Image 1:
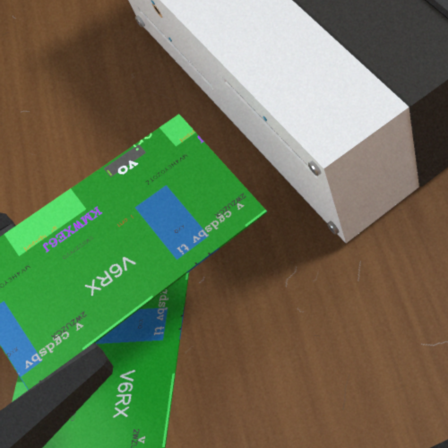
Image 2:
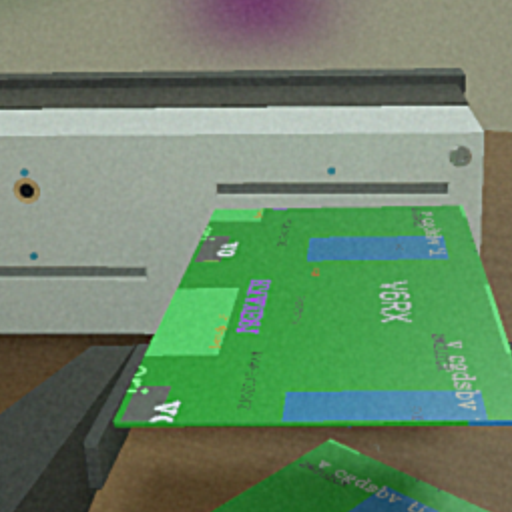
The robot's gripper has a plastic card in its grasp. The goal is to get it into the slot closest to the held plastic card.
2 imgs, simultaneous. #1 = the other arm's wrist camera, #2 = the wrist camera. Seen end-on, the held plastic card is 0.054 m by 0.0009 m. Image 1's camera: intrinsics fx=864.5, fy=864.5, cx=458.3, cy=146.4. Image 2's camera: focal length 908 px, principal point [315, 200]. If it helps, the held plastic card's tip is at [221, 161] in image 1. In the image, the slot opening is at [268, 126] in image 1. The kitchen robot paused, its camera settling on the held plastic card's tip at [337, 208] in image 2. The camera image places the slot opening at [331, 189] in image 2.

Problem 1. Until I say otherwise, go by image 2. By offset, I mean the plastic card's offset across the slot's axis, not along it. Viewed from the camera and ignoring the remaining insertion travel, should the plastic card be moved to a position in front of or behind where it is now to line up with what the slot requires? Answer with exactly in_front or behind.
behind

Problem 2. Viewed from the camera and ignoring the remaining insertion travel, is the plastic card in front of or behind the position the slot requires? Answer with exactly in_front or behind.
in_front

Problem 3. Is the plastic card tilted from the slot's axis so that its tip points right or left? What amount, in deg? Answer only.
0°

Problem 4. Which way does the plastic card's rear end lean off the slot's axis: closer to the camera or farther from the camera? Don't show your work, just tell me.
farther

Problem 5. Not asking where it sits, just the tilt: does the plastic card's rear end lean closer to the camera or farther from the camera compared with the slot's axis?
farther

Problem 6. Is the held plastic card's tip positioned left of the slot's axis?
no

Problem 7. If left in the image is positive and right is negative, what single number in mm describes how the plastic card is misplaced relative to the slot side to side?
-1.9 mm

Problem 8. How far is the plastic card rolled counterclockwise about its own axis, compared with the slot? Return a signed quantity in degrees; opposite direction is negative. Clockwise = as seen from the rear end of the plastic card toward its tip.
1
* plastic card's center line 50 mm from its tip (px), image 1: [92, 254]
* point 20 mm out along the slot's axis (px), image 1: [220, 158]
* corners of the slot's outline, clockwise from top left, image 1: [223, 78], [315, 173], [316, 177], [225, 82]
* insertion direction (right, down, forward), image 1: [0.74, -0.57, 0.35]
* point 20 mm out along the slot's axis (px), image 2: [328, 213]
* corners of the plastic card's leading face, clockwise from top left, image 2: [221, 208], [456, 204], [455, 208], [221, 212]
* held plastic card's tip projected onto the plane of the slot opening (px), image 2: [340, 184]
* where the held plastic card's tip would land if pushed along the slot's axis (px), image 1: [270, 127]
